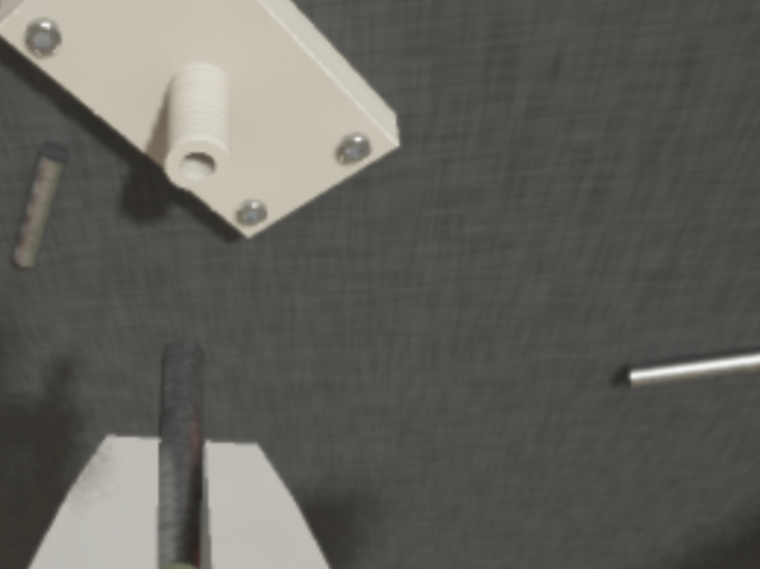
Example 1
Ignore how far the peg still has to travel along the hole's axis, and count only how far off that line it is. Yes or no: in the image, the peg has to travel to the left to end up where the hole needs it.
No

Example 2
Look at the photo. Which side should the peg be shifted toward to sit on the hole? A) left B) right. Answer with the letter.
B

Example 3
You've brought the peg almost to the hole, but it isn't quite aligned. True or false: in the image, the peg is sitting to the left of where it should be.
True

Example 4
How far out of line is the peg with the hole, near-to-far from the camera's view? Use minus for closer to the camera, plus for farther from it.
-9.7 mm
